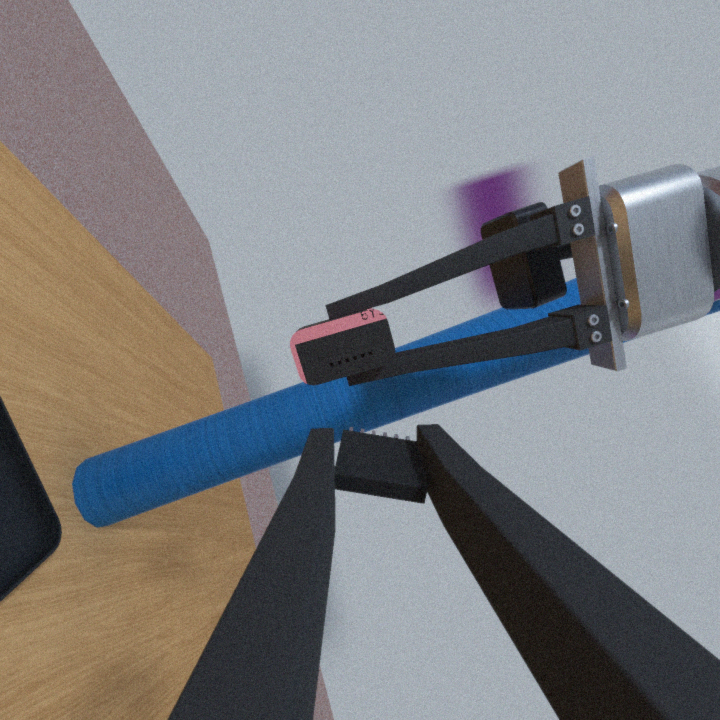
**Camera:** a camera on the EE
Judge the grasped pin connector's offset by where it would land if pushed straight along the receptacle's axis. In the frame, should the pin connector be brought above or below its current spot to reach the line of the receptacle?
Above
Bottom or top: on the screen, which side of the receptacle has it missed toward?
bottom
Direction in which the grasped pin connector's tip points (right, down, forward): [0.05, -0.23, 0.97]
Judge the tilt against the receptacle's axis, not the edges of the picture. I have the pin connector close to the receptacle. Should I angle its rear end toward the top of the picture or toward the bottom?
Top
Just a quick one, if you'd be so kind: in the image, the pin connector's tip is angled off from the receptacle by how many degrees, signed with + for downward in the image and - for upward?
-3.7°
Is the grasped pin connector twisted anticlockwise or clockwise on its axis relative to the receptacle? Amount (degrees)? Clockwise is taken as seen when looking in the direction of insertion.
24.3° clockwise
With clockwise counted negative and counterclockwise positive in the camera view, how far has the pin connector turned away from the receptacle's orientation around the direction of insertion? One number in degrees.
-24.3°
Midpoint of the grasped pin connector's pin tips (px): (379, 433)
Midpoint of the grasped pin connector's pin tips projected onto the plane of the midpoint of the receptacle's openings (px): (365, 392)
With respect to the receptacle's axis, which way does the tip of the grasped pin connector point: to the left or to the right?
Right
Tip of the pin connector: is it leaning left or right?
Right.
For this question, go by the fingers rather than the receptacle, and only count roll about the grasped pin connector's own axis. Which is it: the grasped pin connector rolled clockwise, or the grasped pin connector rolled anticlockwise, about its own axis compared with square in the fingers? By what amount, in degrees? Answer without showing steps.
9.1° clockwise
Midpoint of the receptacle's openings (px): (350, 359)
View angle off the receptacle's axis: 10.0°
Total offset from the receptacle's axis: 16 mm
